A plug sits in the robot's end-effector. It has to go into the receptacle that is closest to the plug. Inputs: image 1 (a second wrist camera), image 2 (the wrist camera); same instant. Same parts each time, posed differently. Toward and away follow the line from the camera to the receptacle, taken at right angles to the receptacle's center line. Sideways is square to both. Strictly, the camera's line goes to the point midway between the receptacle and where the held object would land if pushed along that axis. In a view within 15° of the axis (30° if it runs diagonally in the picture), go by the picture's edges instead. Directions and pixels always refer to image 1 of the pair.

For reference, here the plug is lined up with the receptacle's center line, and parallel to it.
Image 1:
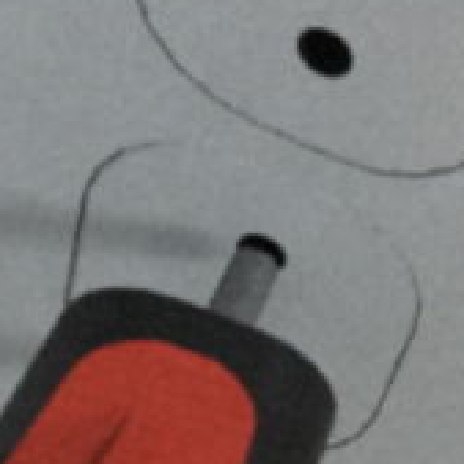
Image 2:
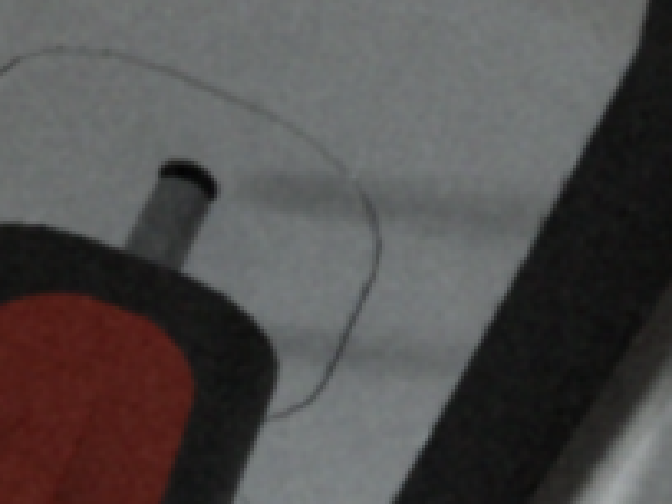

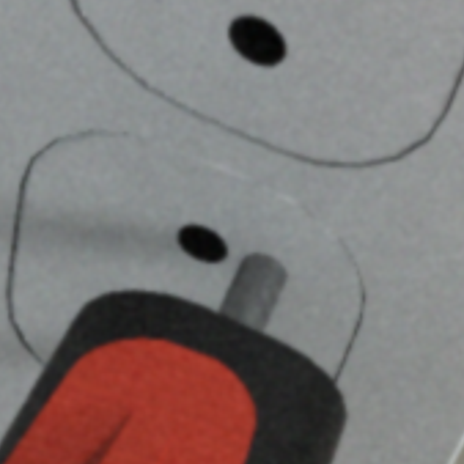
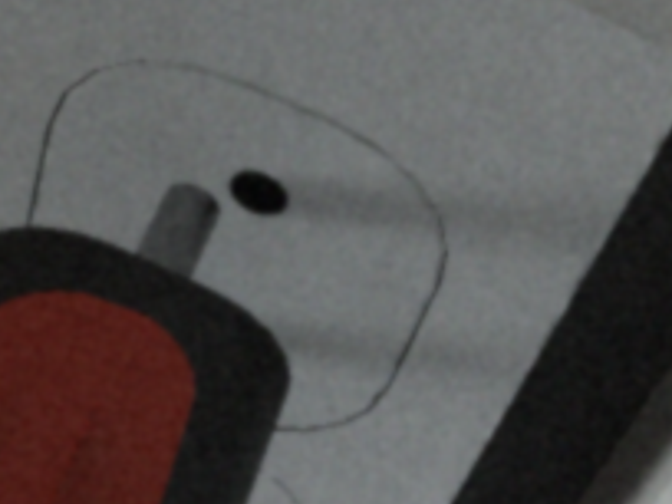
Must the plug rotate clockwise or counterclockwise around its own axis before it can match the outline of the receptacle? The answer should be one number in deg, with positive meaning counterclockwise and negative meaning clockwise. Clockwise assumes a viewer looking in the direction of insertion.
6
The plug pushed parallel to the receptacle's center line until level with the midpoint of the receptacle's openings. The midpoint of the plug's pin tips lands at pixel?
(241, 315)
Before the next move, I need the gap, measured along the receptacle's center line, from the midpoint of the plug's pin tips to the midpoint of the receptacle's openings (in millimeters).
1.7

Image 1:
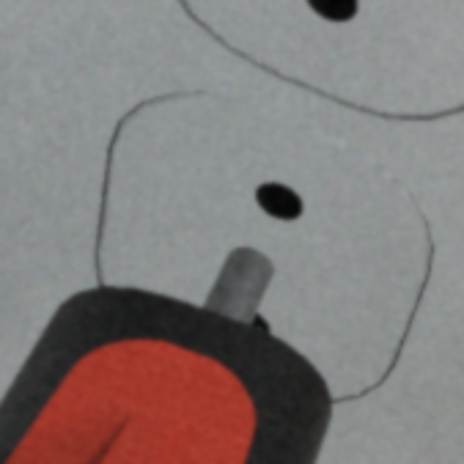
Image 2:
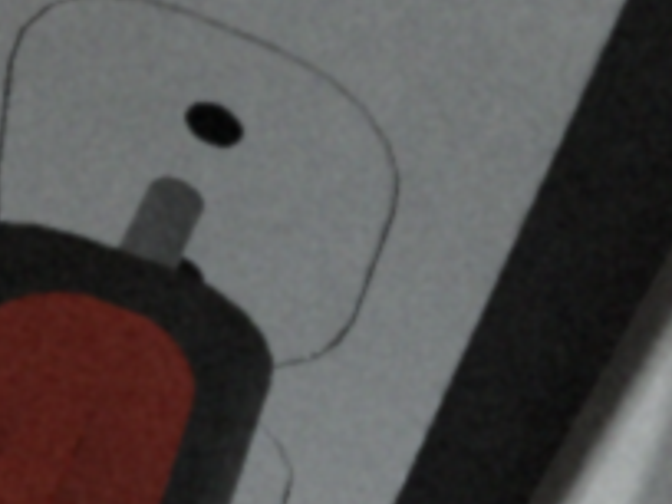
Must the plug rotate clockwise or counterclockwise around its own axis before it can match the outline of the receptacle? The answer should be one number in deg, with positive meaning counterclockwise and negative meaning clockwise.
0
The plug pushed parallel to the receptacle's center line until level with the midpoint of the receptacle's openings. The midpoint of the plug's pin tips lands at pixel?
(264, 266)
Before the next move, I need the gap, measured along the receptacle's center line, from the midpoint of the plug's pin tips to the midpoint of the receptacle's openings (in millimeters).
9.7
